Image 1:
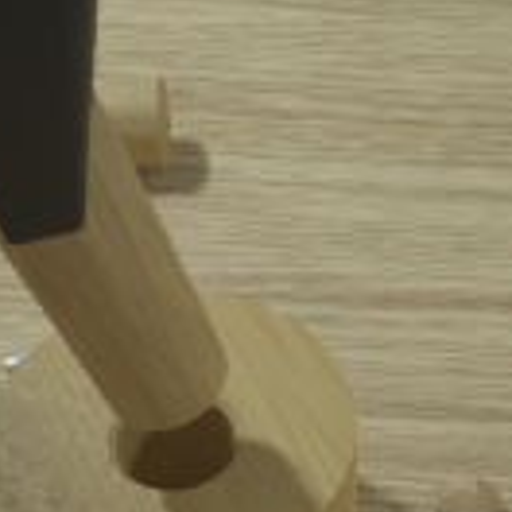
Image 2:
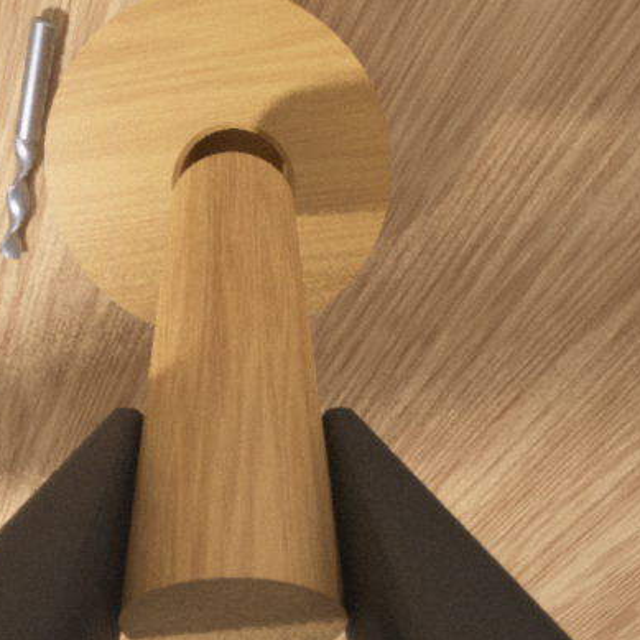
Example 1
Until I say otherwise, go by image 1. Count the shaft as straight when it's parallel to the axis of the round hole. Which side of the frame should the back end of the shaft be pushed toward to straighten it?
Right

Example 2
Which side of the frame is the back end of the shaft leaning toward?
Left

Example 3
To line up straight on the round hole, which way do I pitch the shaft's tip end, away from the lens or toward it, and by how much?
Toward the lens, 4°

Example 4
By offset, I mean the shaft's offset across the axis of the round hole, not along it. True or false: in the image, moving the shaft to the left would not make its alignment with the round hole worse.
True

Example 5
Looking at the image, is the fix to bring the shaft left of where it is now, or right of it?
The fix is to bring it left.

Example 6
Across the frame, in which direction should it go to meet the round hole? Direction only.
left
